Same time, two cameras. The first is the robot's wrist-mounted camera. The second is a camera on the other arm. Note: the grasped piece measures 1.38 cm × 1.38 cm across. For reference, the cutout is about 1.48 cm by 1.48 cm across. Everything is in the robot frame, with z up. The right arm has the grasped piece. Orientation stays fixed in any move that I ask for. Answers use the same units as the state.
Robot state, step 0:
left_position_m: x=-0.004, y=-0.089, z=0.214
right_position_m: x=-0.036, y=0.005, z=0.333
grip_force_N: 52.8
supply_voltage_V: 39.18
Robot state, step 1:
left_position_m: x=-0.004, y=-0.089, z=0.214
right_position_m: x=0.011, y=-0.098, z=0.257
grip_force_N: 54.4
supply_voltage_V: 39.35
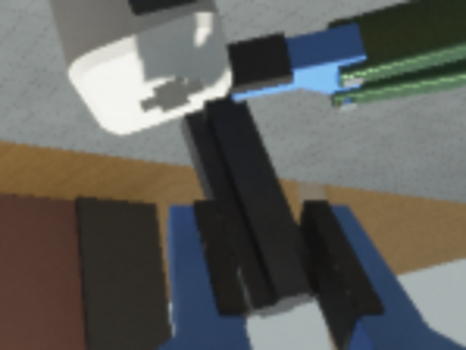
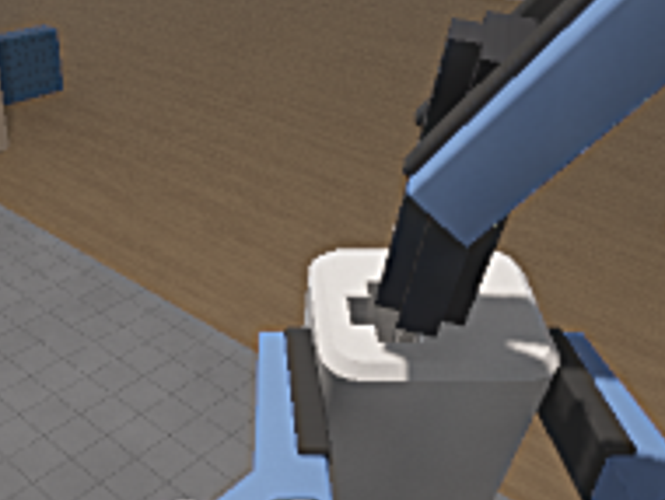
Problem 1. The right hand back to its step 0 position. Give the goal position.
x=-0.036, y=0.005, z=0.333
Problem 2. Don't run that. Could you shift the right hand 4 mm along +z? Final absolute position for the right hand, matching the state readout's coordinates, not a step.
x=0.011, y=-0.098, z=0.261
